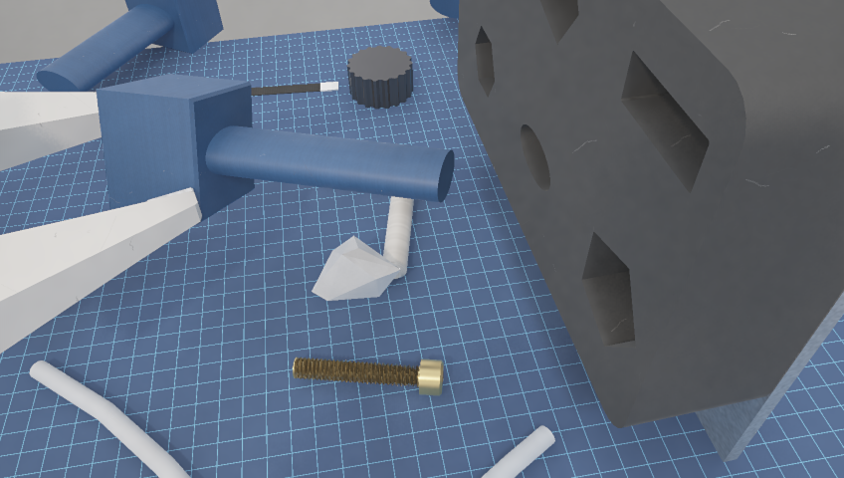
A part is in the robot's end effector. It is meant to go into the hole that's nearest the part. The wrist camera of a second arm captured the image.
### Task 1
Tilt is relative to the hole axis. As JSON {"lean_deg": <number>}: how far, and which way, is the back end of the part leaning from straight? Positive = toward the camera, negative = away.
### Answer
{"lean_deg": -20}

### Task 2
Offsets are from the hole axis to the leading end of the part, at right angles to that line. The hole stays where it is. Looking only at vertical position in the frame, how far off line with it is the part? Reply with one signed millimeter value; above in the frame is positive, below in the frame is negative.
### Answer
-2 mm

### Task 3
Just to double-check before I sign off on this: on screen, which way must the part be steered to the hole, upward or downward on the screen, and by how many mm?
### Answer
Upward, 2 mm

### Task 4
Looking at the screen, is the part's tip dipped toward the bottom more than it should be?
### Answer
Yes

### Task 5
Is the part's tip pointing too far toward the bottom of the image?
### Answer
Yes

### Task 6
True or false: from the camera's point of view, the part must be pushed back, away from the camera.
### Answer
True
